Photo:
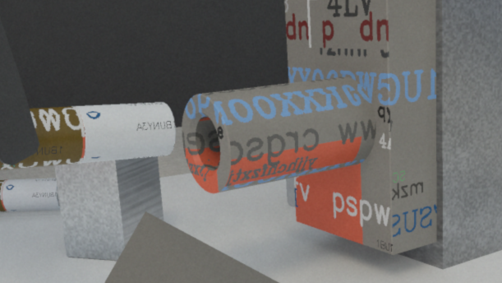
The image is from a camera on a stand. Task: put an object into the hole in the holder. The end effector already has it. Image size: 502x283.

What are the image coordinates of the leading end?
(165, 128)
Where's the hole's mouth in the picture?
(204, 144)
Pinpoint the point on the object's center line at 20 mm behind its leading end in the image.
(92, 133)
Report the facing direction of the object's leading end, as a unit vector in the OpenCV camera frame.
[0.83, -0.11, 0.54]
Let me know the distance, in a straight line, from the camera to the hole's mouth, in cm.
21.1 cm
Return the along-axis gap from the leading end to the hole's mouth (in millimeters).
9.5
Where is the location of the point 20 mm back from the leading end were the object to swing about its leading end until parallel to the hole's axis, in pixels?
(93, 139)
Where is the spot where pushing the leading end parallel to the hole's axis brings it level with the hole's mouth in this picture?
(196, 124)
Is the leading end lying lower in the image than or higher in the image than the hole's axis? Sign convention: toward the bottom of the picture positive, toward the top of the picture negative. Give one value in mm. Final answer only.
-5.7
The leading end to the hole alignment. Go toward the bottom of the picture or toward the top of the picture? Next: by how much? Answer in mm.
5.7 mm down
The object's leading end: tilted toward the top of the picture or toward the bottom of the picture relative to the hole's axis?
down
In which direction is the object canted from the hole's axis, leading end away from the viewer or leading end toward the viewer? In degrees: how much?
1° toward
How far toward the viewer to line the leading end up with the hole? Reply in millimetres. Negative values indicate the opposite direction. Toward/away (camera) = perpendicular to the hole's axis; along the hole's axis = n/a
2.4
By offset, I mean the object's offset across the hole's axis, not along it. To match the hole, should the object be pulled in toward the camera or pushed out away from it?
Pulled in
